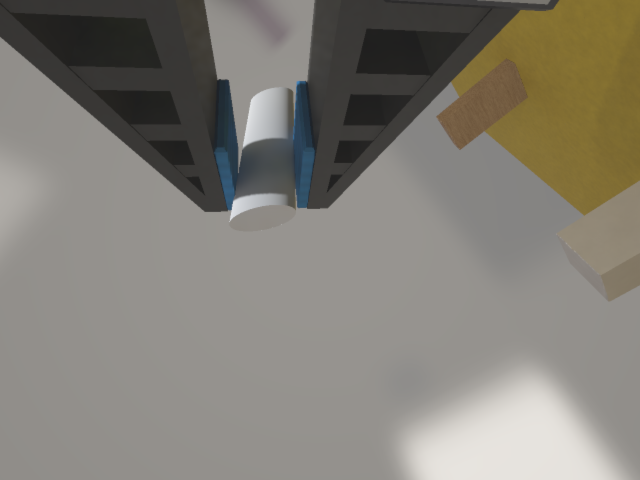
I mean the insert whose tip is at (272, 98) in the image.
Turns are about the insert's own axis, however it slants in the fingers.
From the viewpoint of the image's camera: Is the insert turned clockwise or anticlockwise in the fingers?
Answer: Anticlockwise

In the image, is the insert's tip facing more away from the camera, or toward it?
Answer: Away

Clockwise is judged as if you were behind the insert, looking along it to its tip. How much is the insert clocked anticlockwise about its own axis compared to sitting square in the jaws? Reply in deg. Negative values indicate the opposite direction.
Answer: 18.4

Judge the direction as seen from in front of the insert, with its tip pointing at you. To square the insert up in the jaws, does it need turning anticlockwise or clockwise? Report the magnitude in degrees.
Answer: 18.4° anticlockwise

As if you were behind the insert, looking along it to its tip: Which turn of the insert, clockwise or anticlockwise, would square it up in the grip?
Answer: Clockwise
